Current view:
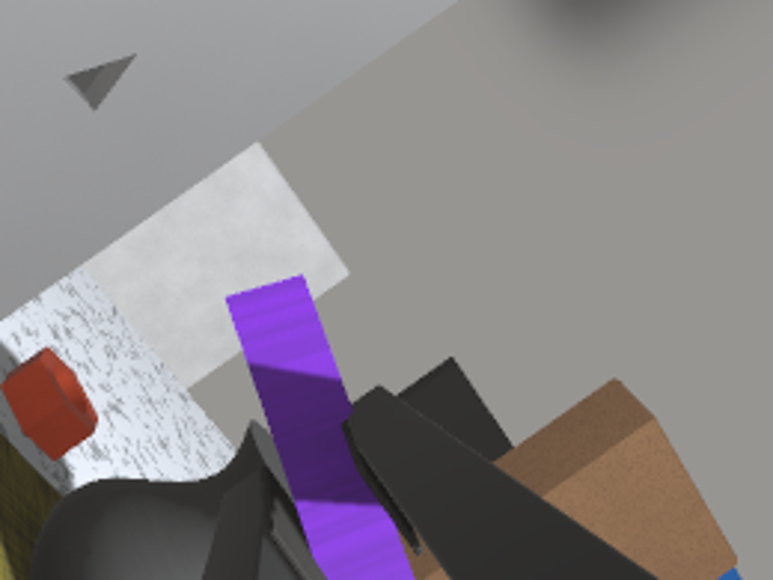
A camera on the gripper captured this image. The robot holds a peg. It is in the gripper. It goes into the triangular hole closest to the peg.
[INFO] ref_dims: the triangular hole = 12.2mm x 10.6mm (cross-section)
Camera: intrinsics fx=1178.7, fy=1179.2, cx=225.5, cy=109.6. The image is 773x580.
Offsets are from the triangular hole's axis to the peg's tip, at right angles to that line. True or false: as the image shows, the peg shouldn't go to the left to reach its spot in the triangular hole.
False
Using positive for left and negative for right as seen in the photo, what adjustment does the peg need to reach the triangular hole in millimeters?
+2.6 mm
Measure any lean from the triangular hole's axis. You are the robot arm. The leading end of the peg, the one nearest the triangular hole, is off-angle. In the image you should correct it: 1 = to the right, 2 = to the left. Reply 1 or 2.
2
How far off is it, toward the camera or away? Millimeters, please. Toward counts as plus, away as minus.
-1.8 mm
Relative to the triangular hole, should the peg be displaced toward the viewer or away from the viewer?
Toward the viewer
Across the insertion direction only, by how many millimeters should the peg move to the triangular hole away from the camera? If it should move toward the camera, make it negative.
-1.8 mm
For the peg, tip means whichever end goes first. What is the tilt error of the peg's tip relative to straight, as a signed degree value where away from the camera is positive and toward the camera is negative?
-13°
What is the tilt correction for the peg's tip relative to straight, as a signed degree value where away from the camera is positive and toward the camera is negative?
+13°
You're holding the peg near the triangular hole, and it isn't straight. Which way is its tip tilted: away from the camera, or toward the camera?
toward
